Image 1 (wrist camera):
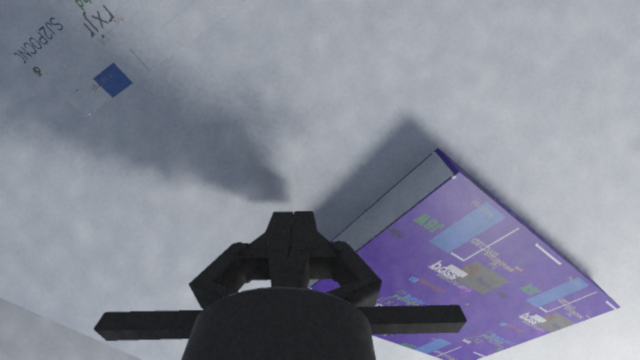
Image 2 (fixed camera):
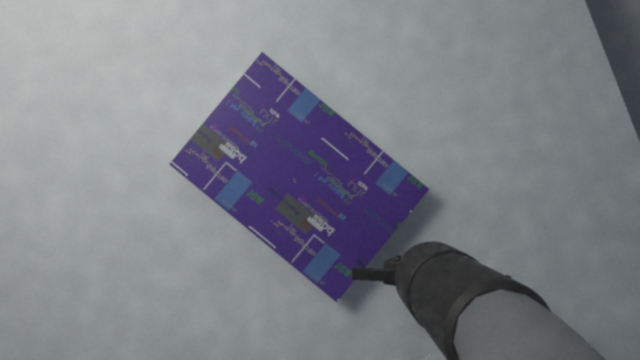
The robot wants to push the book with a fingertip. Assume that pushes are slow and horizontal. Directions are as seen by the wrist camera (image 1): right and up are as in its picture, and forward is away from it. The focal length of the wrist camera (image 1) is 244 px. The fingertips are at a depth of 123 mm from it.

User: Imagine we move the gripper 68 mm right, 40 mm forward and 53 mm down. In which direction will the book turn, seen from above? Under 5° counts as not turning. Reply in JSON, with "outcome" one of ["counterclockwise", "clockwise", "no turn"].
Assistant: {"outcome": "counterclockwise"}
